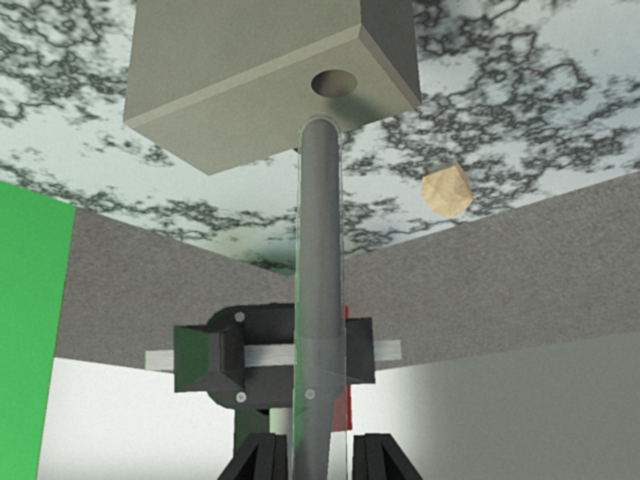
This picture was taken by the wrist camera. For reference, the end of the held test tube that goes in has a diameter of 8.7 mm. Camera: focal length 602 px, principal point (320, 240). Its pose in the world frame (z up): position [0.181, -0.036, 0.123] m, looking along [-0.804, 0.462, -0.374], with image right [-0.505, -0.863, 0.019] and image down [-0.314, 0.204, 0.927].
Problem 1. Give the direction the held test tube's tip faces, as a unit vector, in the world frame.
[-0.04, 0.00, -1.00]
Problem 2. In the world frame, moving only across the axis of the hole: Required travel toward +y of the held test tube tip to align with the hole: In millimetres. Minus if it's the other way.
-3.0
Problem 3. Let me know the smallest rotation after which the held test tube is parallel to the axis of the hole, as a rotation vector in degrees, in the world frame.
[0, -2, 0]
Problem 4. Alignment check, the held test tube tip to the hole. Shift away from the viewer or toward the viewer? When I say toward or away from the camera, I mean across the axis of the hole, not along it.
toward
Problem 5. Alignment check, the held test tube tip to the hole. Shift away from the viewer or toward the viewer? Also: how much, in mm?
0.7 mm toward
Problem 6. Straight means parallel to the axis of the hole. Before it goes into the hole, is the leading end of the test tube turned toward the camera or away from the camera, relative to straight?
away
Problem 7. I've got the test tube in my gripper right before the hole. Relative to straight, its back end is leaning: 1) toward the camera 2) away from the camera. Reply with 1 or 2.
1
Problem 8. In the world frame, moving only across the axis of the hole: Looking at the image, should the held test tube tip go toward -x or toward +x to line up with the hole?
-x
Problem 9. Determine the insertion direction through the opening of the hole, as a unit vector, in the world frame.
[0.00, 0.00, -1.00]
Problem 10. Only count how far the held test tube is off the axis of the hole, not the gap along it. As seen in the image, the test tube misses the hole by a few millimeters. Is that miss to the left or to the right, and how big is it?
To the left, 3.1 mm
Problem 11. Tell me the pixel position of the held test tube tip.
(320, 118)
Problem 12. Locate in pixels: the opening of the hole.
(334, 84)
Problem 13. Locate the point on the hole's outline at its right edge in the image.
(357, 83)
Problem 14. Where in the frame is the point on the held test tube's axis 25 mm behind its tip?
(320, 232)
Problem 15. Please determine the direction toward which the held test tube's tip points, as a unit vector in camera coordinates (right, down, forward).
[0.00, -0.92, 0.40]
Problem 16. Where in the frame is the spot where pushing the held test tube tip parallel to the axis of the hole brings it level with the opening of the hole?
(319, 86)
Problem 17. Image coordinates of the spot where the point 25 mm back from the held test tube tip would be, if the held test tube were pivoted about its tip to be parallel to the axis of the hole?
(322, 233)
